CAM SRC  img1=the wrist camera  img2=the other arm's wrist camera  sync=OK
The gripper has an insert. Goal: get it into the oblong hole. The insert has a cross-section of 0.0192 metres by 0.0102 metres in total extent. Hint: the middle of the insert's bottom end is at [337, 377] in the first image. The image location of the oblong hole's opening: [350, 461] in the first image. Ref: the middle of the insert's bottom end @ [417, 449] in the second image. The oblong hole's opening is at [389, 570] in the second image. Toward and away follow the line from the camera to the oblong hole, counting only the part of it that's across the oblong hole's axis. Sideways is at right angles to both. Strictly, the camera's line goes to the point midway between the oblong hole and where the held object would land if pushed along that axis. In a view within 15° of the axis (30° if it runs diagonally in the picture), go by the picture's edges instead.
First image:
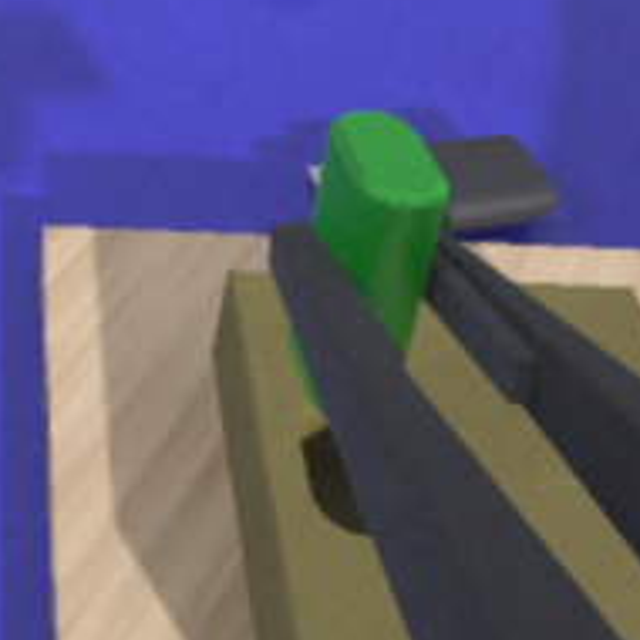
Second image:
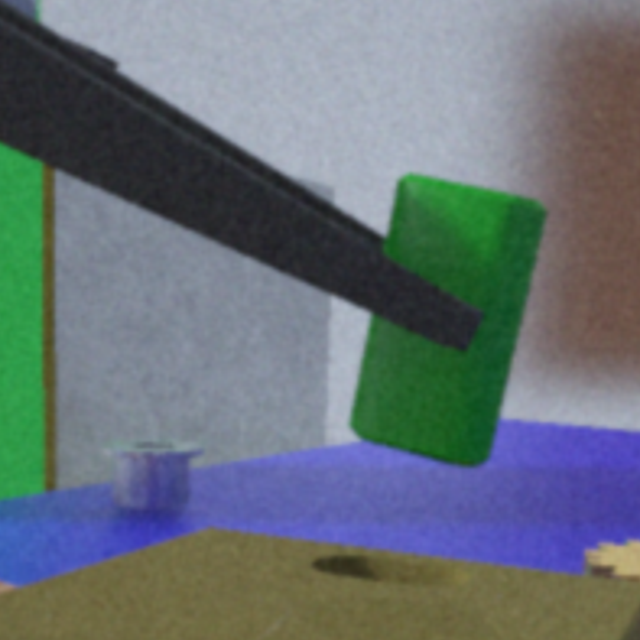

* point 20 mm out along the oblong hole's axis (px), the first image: [383, 363]
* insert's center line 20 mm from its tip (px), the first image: [367, 246]
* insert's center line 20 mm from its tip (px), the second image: [450, 296]
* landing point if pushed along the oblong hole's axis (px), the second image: [411, 564]
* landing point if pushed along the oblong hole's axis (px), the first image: [315, 451]
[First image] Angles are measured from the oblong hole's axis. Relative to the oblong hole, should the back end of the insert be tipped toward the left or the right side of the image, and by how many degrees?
Toward the right side, 3 degrees
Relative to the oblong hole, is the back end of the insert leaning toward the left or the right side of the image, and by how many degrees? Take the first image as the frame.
Toward the left side, 3 degrees
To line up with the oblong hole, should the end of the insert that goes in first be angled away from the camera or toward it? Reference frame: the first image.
away
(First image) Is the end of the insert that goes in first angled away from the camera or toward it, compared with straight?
toward
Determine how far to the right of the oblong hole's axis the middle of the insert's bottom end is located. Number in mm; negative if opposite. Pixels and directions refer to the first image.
-4.5
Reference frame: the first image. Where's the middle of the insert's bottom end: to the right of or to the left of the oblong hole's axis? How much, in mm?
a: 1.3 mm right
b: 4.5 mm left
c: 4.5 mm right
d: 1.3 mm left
b
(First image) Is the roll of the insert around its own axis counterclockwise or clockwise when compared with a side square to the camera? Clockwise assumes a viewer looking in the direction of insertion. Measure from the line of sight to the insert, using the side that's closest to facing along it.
counterclockwise
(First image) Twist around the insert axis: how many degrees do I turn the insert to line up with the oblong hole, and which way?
3°, clockwise
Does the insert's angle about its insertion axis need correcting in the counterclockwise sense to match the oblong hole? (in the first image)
No.
